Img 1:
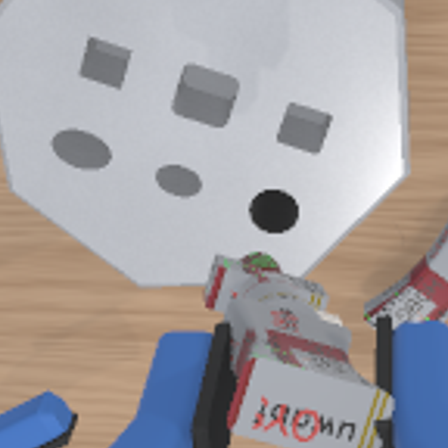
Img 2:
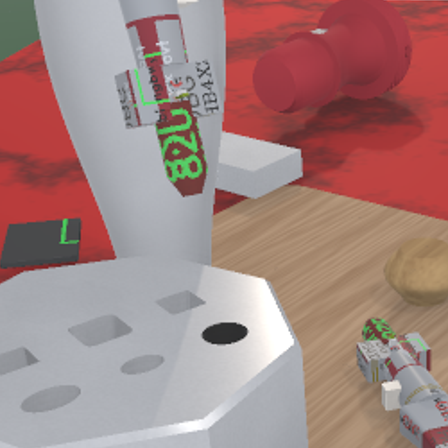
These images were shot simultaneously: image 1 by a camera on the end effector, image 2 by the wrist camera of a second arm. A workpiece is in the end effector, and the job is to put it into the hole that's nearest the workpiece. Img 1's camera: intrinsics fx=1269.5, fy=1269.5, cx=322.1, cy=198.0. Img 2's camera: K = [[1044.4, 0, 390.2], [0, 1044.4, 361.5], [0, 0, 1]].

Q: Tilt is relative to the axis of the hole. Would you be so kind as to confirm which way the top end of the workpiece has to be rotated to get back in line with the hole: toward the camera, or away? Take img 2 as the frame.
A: Toward
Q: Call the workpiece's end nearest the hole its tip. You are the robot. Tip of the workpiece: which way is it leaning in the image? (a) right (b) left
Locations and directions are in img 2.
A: a
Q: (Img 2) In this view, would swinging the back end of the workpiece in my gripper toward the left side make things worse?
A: Yes
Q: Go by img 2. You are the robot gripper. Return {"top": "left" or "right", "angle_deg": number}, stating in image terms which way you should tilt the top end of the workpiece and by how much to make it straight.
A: {"top": "right", "angle_deg": 6}
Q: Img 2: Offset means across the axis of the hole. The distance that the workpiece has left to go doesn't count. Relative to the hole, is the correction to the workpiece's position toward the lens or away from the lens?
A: Toward the lens
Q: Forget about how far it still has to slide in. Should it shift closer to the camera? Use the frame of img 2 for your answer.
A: Yes
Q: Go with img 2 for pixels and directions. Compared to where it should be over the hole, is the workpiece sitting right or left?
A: left
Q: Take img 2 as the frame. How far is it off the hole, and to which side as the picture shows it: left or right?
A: 3.2 mm to the left
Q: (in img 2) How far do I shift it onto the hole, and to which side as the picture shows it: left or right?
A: 3.2 mm to the right
